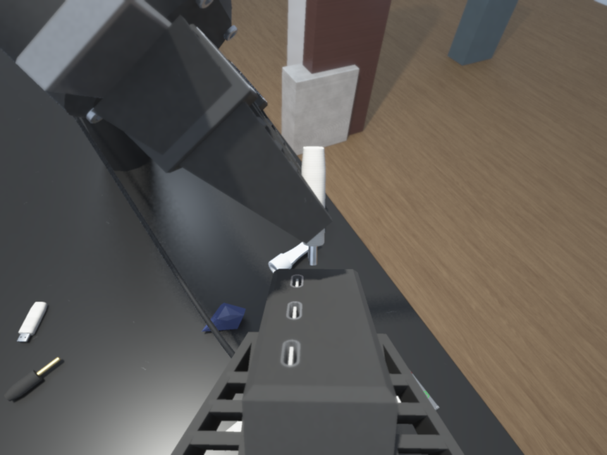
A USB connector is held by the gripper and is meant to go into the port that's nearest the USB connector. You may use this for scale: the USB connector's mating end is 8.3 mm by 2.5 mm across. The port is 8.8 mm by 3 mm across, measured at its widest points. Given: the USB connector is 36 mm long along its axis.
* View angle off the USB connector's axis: 68 deg
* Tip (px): x=312, y=261
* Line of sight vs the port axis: 65 deg
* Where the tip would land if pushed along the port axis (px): x=312, y=280
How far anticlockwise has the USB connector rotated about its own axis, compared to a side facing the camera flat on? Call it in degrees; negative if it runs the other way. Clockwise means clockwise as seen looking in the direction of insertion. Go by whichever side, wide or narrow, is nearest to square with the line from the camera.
4
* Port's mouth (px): x=297, y=280
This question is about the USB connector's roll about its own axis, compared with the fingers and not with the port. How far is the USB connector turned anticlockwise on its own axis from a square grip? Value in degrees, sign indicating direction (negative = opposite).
0
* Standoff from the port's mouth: 7.0 mm
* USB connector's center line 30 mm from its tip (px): x=313, y=167
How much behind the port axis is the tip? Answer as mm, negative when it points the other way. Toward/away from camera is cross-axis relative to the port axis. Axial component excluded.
0.0
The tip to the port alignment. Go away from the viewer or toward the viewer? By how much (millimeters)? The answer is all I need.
0.0 mm
